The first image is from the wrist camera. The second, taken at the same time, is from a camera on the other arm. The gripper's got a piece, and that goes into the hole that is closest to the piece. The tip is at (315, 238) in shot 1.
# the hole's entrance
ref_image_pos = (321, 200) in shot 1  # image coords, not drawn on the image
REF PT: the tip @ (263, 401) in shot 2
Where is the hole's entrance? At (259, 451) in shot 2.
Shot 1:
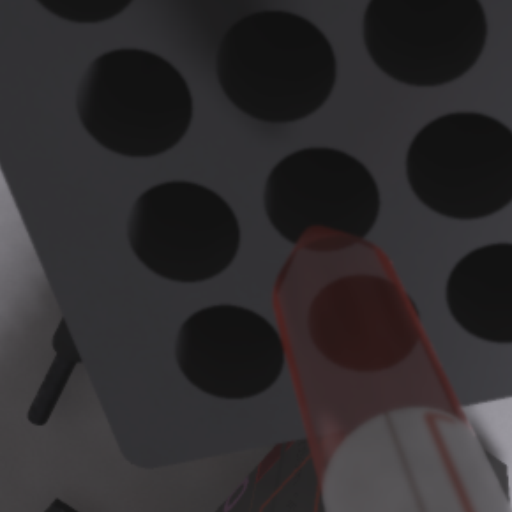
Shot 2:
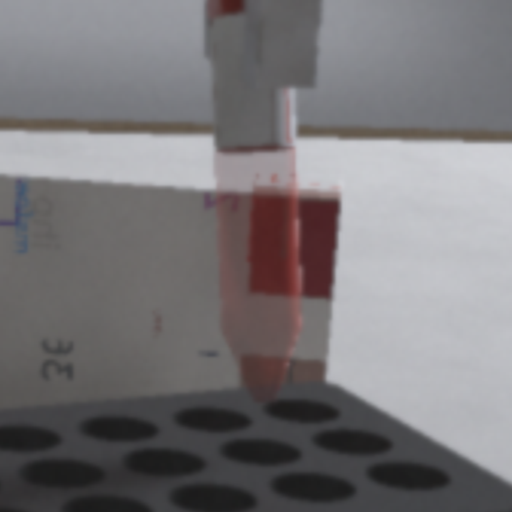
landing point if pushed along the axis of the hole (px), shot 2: (260, 451)
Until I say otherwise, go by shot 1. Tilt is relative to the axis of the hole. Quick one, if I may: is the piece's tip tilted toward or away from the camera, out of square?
Away
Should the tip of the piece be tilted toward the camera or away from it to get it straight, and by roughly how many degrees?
Toward the camera, 6°
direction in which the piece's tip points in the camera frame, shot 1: [-0.19, -0.25, 0.95]
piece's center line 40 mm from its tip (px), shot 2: (255, 162)
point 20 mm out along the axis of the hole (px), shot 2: (268, 339)
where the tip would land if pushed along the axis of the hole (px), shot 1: (322, 200)
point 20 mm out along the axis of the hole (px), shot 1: (304, 291)
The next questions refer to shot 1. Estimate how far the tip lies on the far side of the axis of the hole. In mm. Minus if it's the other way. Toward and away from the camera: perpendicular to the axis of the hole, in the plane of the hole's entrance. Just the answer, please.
0.0
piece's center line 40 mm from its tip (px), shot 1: (398, 463)
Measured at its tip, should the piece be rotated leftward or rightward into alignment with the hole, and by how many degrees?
Rightward, 15°
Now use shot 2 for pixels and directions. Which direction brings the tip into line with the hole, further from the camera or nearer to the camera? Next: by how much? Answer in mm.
nearer, 0.2 mm
